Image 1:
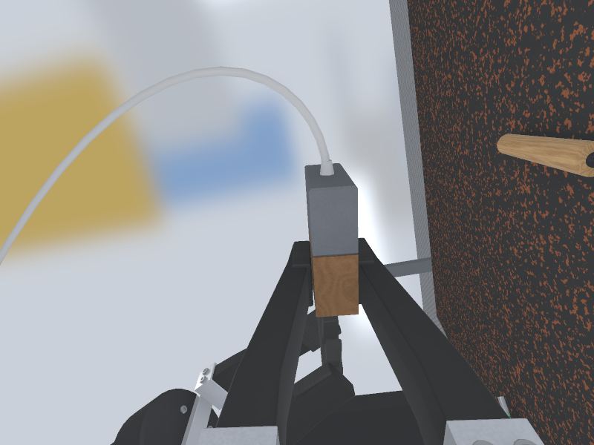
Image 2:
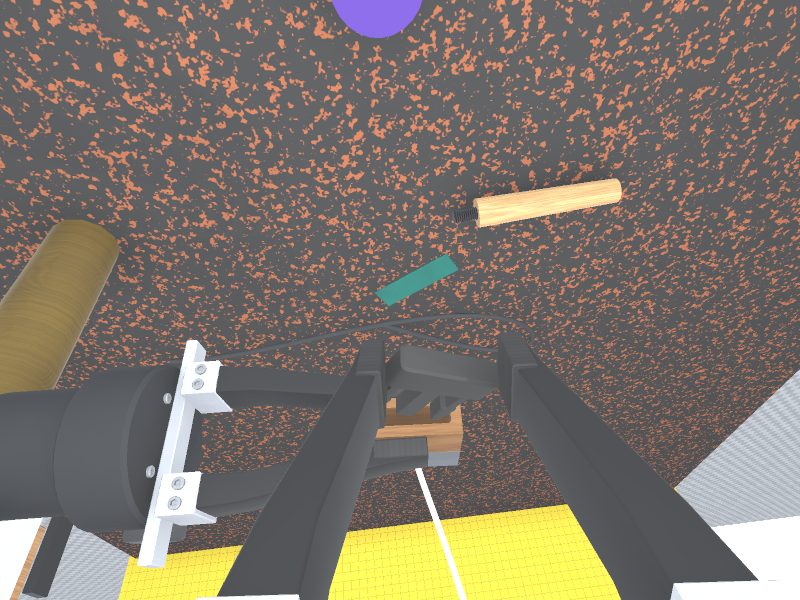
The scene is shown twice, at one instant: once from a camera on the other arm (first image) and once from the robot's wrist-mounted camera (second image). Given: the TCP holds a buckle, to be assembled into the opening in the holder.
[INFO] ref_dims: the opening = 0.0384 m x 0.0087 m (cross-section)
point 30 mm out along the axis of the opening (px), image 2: (406, 390)
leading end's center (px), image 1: (330, 314)

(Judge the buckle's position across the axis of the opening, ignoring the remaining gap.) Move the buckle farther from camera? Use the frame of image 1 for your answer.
Yes

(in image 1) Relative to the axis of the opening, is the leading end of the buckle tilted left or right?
right

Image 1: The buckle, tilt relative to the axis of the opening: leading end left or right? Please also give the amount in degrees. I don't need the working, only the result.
right, 2.0°
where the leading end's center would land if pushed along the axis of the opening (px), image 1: (329, 289)
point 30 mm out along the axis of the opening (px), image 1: (333, 335)
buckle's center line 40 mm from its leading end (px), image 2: (448, 369)
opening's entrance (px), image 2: (409, 415)

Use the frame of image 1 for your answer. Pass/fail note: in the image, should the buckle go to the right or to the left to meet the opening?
To the right
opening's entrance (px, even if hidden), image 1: (331, 287)
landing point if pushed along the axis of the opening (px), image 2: (405, 418)
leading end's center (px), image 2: (403, 407)

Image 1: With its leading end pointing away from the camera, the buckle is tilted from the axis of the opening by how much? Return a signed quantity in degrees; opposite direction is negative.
-27.4

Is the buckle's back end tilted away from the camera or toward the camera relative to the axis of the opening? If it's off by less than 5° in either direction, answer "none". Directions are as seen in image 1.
away
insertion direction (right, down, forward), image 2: [0.06, 0.56, 0.83]

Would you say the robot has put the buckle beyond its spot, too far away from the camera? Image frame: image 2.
No

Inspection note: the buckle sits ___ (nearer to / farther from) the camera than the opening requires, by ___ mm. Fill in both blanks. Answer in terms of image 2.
Nearer to, 1.2 mm
